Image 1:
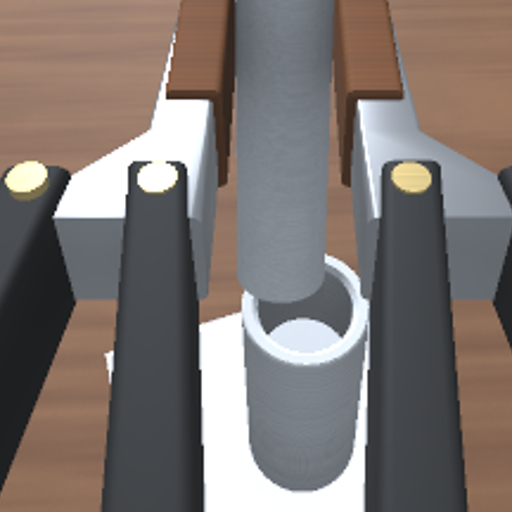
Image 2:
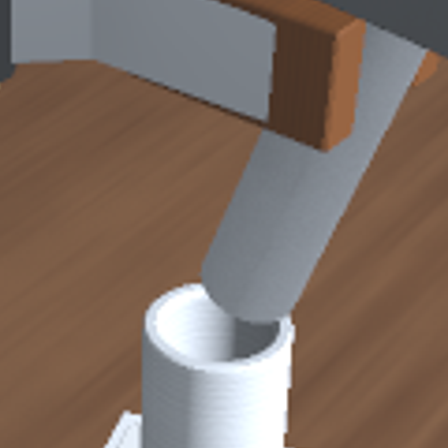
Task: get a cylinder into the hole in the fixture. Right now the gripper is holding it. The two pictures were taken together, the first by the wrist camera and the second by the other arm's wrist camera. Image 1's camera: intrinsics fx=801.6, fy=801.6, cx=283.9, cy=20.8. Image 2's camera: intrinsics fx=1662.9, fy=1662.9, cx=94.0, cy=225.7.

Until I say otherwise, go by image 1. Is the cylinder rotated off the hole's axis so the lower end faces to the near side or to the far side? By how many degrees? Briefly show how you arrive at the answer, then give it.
Lower end at (280,281)
50 mm back along its center line: (284,38)
If it were straight, that would be at (279,93)
The difference has a component of 67.8 px to the far side
At about 4.08 px/mm, that's 67.8 / 4.08 = 16.6 mm
Its rear end leans asin(16.6 / 50) = 19° that way, so its lower end points to the near side
Final answer: 19° to the near side

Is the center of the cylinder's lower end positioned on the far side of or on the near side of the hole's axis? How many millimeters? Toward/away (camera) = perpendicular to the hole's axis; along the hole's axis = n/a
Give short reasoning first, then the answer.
Image 1: lower end at (280,281), hole at (305,304)
Image 2: lower end at (245,290), hole at (217,323)
Let g be the gap along the axis, d the offset away from image 1's camera, and s the offset to the right in image 1
s ≈ -4.9 mm
In image 1 it looks 4.1 mm out along the axis: 0.53 g + 0.85 d + 0.02 s = 4.1
In image 2 it looks 5.7 mm out along the axis: 0.81 g - 0.33 d - 0.49 s = 5.7
Solving: g = 4.9 mm, d = 1.9 mm
Final answer: 1.9 mm to the far side

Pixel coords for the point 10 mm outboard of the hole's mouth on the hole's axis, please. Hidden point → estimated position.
(306,275)

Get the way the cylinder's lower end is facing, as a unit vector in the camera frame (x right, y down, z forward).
[-0.01, 0.94, 0.33]

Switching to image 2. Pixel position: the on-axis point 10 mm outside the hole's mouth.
(220,274)

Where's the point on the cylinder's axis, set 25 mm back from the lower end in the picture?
(295,187)

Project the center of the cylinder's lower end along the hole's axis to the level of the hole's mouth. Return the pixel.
(243,315)

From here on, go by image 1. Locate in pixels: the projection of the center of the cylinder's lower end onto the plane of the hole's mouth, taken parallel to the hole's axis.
(280,295)

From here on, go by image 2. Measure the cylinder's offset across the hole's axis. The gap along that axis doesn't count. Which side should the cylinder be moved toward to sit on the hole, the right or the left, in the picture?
left
